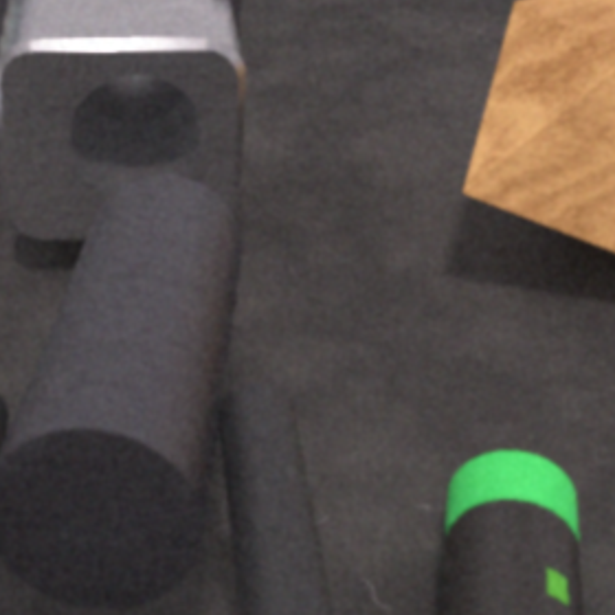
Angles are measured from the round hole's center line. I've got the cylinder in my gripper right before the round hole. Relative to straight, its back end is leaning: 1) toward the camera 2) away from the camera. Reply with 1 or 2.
1
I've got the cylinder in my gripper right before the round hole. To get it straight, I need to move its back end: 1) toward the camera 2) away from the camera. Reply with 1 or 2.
2
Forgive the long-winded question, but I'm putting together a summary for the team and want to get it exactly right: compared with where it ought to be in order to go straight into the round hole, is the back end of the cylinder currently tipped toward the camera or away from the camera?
Toward
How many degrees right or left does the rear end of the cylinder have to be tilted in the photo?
8° right.
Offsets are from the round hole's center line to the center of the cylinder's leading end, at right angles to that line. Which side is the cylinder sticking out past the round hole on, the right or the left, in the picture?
right
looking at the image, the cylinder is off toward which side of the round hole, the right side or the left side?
the right side
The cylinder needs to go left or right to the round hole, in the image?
Left
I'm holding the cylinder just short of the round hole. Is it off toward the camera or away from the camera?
It's off toward the camera.
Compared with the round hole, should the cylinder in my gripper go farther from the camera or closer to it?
It should go farther from the camera.
